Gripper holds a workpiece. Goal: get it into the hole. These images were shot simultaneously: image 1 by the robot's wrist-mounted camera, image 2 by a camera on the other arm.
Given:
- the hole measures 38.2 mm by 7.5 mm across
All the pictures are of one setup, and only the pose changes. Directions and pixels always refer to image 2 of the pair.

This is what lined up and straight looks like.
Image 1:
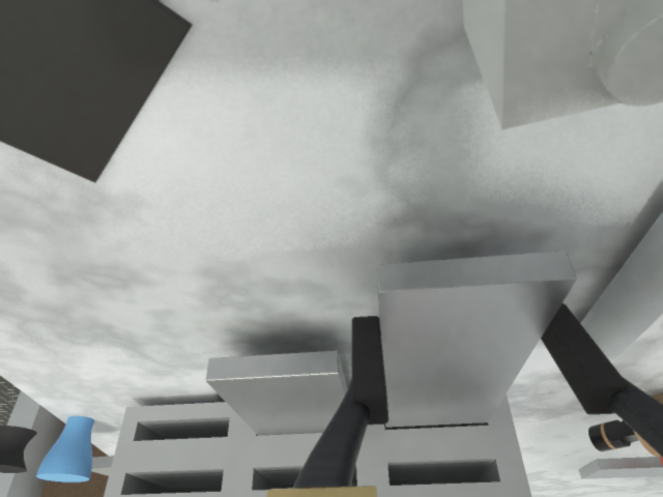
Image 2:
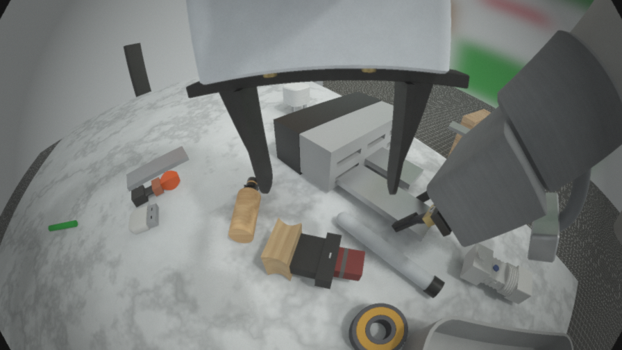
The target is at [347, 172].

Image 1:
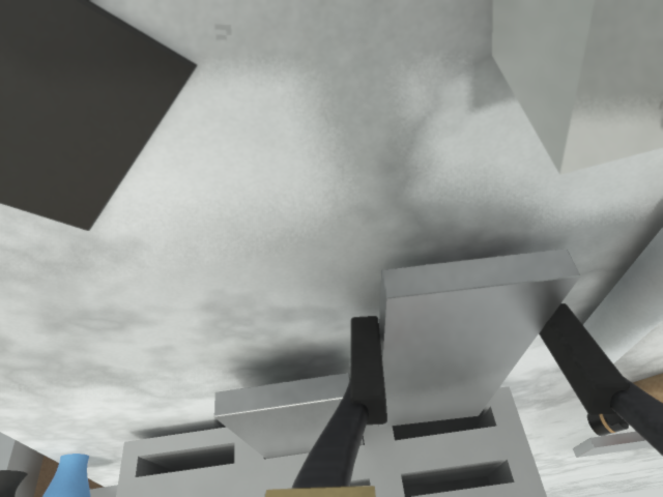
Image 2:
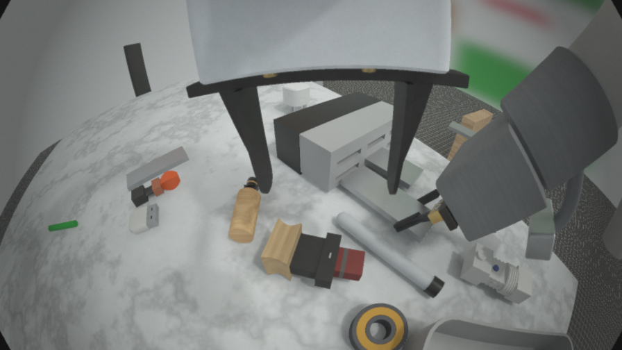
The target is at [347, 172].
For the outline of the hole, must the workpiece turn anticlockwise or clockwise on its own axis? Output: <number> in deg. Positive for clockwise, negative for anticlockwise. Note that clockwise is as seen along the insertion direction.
-1.0
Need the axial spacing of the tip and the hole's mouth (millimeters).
2.9

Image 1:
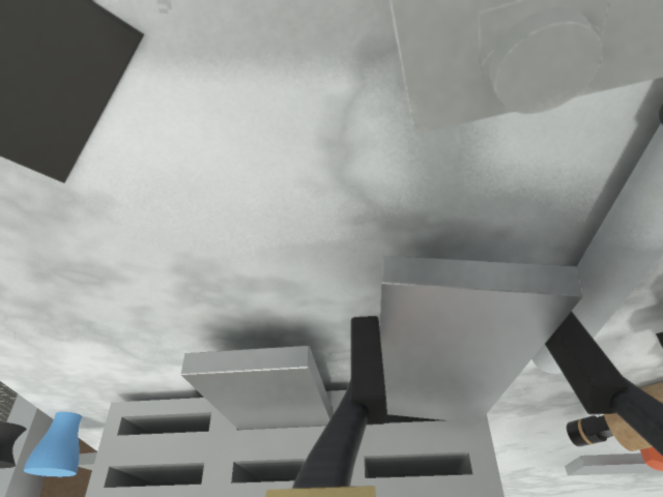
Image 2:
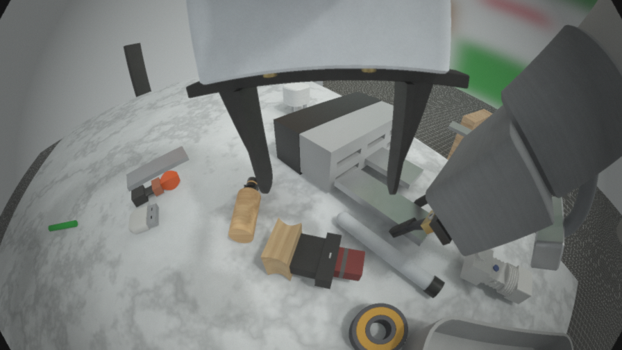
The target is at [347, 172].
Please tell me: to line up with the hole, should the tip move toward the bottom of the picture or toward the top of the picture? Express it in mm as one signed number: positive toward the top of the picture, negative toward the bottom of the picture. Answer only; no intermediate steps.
3.8
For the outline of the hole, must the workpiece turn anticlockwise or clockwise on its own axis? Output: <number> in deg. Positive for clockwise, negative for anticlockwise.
-7.8
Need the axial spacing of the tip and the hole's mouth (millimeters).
4.1

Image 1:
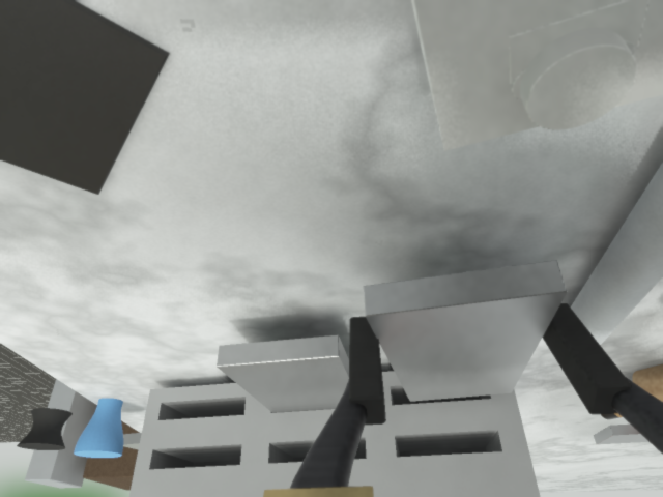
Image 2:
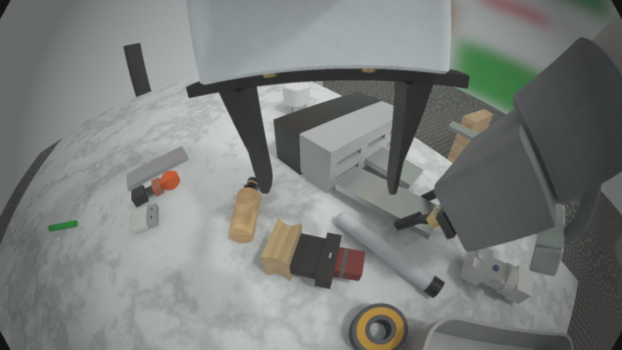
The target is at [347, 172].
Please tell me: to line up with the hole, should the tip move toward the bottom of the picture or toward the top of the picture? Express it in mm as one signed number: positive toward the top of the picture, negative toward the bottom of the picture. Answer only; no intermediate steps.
4.7
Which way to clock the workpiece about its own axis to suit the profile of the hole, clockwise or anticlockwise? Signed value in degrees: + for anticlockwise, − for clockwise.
0.0
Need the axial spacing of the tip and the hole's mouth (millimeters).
5.0
